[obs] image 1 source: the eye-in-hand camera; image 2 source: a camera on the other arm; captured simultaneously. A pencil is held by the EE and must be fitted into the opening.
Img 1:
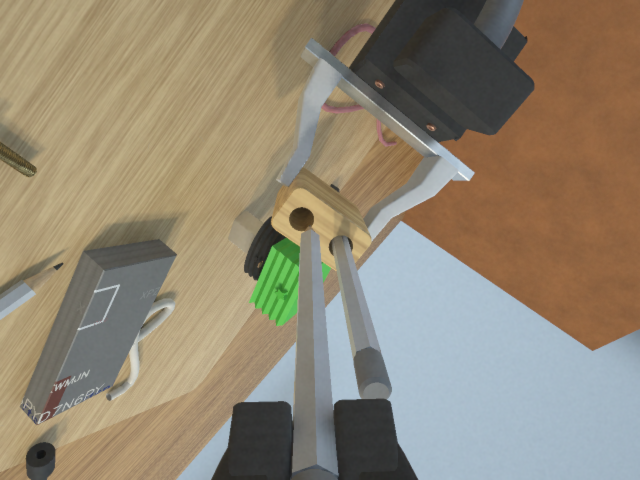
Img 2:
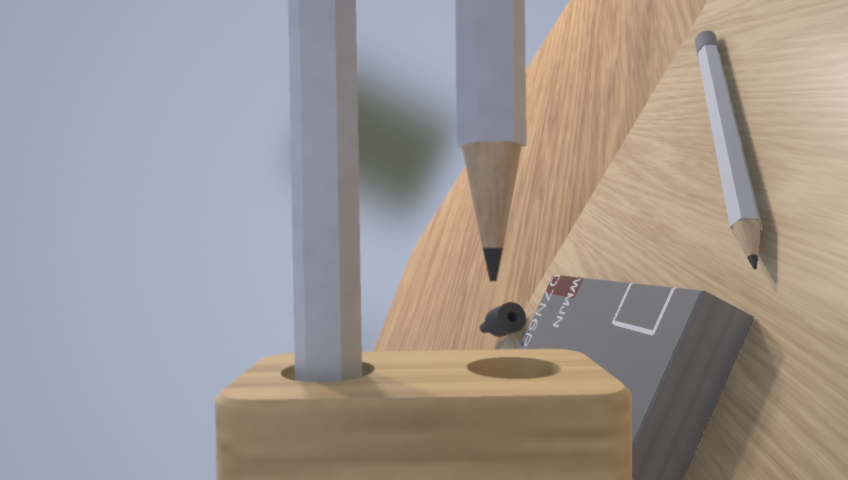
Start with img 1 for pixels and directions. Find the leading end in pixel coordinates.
(309, 226)
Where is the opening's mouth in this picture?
(301, 219)
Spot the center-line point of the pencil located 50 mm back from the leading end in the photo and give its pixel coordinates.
(310, 272)
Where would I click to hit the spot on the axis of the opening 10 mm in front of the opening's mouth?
(301, 225)
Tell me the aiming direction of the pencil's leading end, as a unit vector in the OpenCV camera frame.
[-0.03, -0.35, 0.94]
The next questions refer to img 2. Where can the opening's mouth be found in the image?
(513, 367)
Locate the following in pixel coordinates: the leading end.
(493, 281)
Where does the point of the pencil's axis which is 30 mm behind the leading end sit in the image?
(490, 39)
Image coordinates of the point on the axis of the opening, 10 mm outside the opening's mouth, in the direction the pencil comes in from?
(512, 289)
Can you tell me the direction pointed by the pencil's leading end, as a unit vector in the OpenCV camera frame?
[0.01, 1.00, 0.00]
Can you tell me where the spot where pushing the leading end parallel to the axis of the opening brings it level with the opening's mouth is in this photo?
(494, 371)
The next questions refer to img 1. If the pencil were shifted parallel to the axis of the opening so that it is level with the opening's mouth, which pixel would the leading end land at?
(309, 218)
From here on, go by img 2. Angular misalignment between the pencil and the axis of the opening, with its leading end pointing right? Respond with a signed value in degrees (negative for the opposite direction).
0
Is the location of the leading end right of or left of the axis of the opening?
left
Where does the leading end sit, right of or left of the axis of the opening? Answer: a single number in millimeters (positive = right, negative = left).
-2.4
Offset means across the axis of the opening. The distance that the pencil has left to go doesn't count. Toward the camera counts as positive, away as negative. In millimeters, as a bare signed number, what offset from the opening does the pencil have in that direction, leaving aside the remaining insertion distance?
2.7
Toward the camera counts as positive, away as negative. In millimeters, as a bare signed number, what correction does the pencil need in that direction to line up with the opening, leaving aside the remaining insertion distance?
-2.7
